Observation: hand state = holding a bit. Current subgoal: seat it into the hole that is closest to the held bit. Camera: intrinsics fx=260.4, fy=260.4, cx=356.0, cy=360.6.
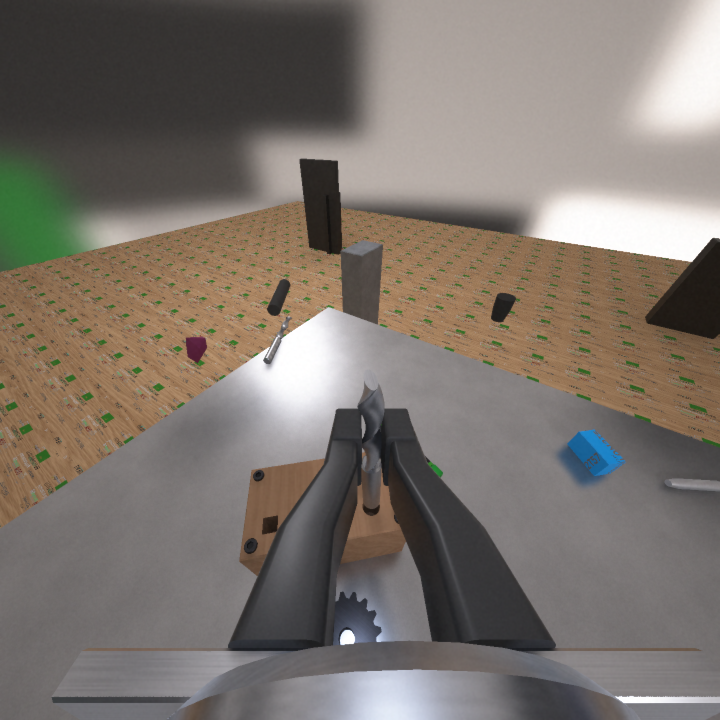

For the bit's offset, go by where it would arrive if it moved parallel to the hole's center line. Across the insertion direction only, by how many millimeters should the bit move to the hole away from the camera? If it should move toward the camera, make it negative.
-2 mm

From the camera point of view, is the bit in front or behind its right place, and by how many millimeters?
Behind, 2 mm

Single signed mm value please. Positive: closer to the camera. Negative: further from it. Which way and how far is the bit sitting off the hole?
-2

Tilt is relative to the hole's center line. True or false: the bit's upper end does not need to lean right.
false
